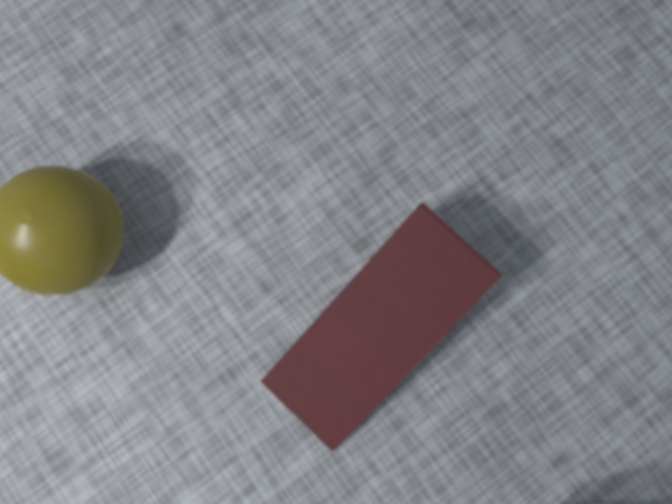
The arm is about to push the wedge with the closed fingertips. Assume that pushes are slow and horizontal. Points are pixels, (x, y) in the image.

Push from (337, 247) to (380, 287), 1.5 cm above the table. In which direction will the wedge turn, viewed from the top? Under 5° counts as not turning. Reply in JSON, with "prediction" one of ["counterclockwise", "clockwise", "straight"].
{"prediction": "straight"}
